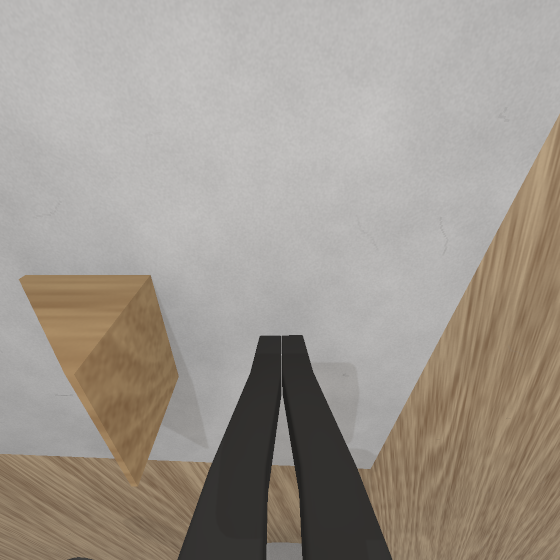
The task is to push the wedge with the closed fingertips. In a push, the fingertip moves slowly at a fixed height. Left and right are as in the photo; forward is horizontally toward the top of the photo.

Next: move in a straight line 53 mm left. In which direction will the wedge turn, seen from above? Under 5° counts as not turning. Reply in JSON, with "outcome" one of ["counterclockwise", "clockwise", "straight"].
{"outcome": "straight"}
